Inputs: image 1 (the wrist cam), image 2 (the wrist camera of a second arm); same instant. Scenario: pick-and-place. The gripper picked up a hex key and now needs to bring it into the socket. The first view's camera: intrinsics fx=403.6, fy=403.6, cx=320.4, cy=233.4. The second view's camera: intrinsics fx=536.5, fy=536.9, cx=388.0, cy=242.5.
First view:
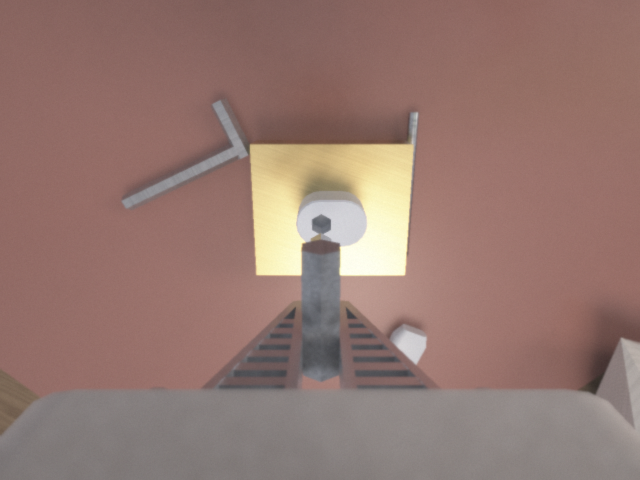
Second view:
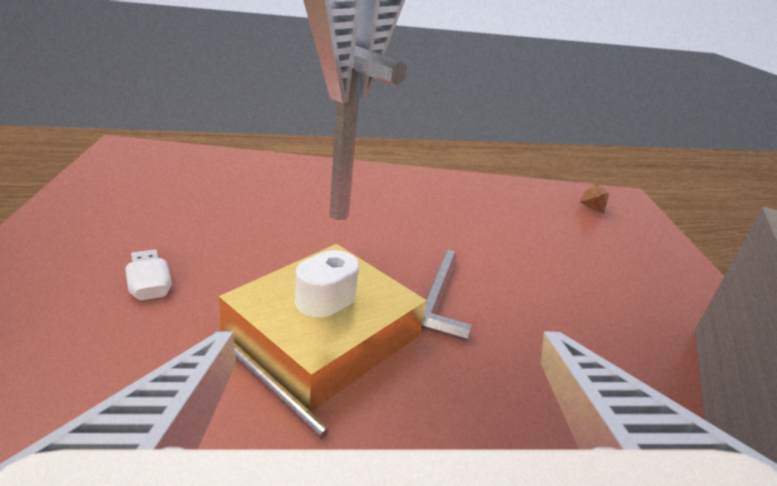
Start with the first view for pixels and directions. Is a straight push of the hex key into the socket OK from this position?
Yes. It's lined up and straight, so push it straight in.
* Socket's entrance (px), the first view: x=321, y=224
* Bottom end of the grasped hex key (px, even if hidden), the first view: x=320, y=243
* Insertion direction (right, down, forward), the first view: [0.01, -0.31, 0.95]
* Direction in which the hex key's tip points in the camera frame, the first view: [0.00, -0.32, 0.95]
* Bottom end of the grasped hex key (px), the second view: x=339, y=216
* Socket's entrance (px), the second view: x=335, y=262
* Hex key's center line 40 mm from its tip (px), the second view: x=346, y=121
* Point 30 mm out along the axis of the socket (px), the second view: x=340, y=200
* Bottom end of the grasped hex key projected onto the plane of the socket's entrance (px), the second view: x=335, y=262
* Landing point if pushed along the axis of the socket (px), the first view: x=321, y=225
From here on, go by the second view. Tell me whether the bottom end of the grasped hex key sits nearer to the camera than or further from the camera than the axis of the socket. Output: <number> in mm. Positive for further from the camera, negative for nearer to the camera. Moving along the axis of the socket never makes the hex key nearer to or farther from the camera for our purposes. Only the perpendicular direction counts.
0.1
